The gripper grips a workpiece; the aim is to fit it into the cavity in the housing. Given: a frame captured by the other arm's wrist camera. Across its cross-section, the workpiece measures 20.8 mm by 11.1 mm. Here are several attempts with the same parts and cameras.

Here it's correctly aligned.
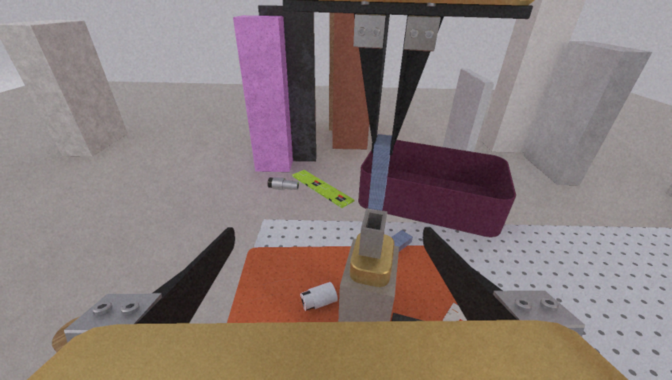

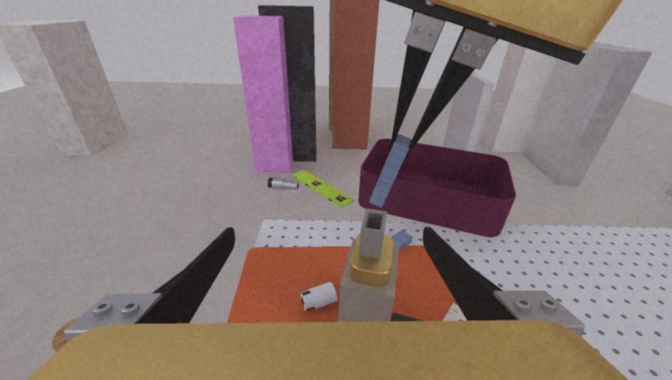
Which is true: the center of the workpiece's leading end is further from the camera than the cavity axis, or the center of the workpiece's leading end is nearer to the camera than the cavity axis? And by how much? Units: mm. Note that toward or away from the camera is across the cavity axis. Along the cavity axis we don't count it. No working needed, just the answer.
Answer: Further, 5.4 mm
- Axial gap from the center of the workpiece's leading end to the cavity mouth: 18.2 mm

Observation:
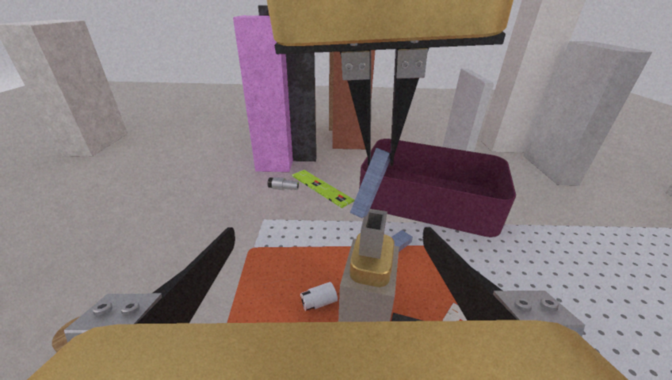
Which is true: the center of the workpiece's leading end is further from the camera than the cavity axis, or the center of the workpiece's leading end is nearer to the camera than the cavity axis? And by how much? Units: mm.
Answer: Nearer, 6.3 mm
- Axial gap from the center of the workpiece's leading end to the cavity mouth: 8.6 mm

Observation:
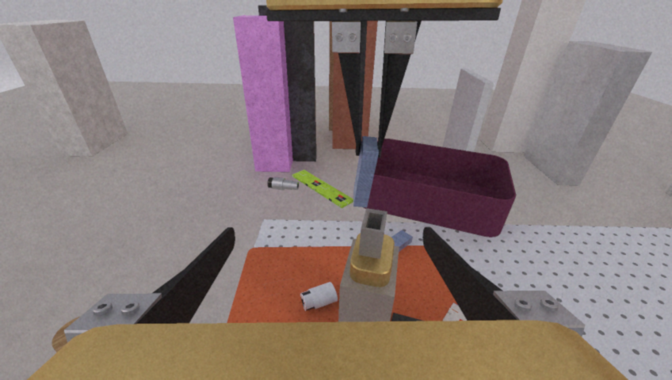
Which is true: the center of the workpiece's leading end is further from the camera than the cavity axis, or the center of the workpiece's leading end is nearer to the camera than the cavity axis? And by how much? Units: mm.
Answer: Further, 8.0 mm
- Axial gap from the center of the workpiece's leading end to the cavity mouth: 14.5 mm

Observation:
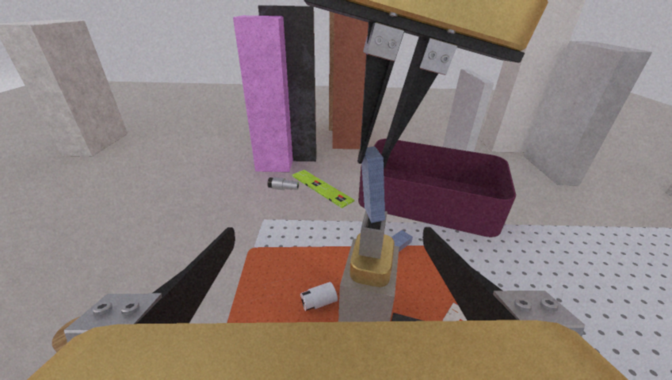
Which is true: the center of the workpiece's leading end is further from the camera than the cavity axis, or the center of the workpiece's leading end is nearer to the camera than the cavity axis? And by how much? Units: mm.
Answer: Nearer, 6.2 mm
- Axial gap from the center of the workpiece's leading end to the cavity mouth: 10.3 mm
